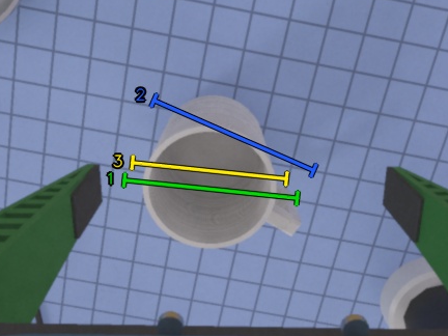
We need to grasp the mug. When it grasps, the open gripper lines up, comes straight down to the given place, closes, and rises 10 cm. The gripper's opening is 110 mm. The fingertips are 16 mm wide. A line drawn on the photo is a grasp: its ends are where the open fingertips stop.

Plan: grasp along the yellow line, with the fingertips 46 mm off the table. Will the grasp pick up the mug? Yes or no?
Yes
